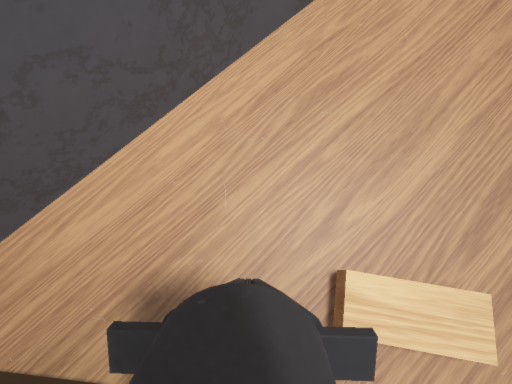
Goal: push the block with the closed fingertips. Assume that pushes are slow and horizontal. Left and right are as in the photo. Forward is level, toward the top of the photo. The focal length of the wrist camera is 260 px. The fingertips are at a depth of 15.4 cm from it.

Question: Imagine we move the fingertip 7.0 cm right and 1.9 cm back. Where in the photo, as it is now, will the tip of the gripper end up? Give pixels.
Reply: [371, 319]

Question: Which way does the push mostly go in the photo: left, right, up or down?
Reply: right

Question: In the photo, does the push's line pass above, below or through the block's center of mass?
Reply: Below it

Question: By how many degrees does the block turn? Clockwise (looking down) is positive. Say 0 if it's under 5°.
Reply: -22
